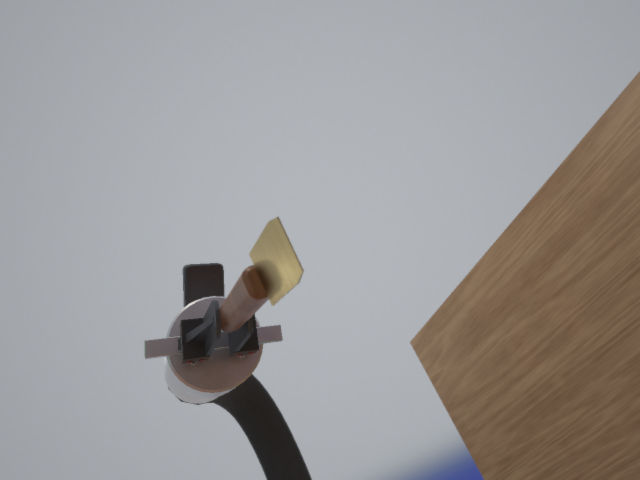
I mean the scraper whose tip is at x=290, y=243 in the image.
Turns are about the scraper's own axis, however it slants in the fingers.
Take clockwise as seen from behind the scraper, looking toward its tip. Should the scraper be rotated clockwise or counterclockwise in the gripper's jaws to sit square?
counterclockwise
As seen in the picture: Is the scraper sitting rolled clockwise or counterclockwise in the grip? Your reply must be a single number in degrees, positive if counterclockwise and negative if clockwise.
17
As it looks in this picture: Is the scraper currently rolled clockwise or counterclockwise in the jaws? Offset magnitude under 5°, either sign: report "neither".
counterclockwise
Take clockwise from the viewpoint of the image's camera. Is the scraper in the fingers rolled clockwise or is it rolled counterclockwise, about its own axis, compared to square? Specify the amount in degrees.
counterclockwise, 17°
